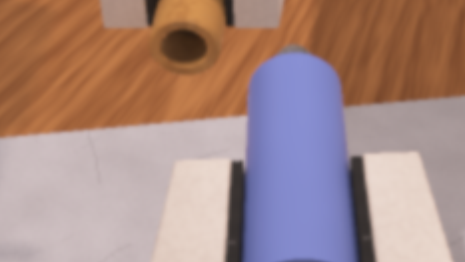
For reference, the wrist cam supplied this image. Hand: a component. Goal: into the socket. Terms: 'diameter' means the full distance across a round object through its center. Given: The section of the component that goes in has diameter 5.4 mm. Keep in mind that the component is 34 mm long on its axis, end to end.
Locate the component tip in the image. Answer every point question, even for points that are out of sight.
(293, 58)
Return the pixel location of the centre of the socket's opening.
(184, 48)
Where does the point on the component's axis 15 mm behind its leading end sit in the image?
(296, 148)
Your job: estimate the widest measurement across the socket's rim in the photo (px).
46
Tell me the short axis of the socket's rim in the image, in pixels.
36
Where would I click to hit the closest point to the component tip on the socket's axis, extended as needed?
(182, 55)
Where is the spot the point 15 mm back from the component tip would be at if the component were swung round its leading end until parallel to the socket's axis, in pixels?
(289, 152)
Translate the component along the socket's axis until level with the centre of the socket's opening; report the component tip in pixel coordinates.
(293, 51)
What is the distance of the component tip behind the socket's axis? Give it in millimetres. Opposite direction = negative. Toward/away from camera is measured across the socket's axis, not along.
-1.7
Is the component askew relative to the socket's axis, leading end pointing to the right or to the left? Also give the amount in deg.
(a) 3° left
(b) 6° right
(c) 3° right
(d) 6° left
a
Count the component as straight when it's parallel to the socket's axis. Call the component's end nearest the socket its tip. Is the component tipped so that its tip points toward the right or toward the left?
Its tip points toward the left.
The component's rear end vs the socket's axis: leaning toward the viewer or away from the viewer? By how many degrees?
3° toward
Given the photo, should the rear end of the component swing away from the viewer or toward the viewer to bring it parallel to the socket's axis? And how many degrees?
3° away
